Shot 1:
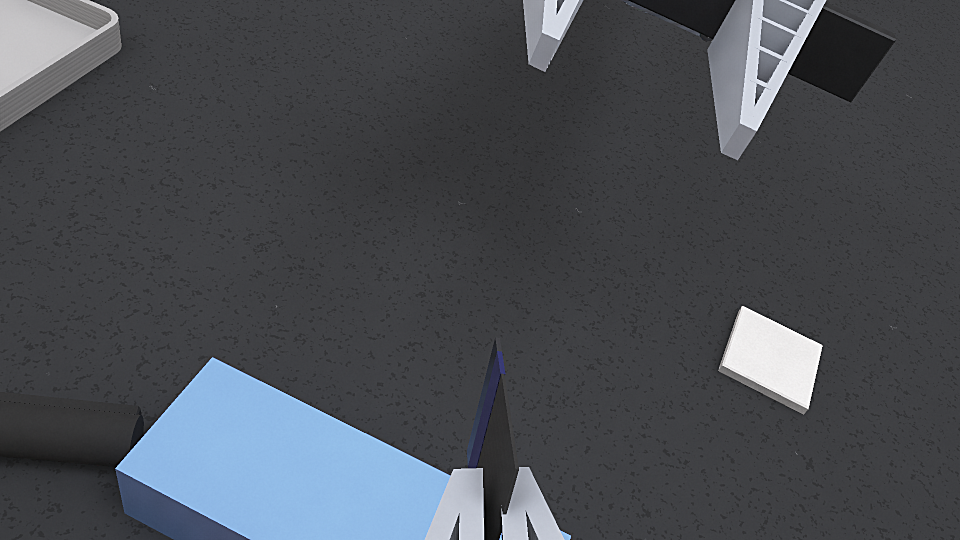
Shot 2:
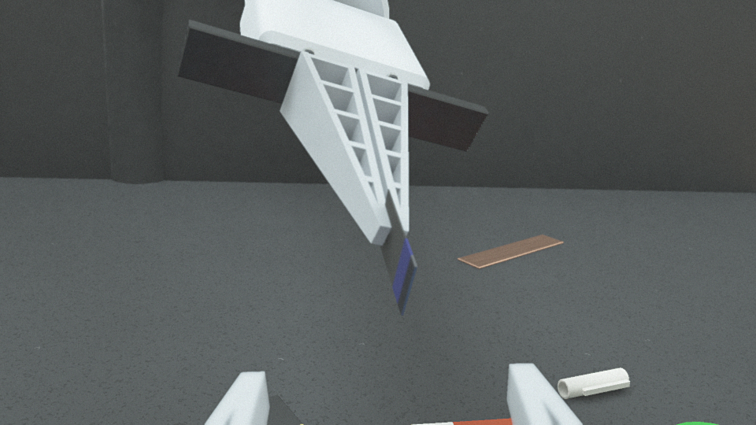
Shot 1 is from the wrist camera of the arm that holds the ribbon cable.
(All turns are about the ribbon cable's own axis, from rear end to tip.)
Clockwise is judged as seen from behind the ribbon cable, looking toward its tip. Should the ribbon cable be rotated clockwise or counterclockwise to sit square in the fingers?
Counterclockwise
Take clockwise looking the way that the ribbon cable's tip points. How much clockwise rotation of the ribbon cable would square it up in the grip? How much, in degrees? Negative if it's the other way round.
-14.3
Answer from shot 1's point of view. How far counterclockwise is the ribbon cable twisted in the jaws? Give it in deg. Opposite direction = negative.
-14.3
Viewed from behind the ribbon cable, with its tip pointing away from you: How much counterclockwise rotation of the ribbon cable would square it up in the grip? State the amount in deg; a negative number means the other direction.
+14.3
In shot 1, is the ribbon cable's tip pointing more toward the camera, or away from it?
Away
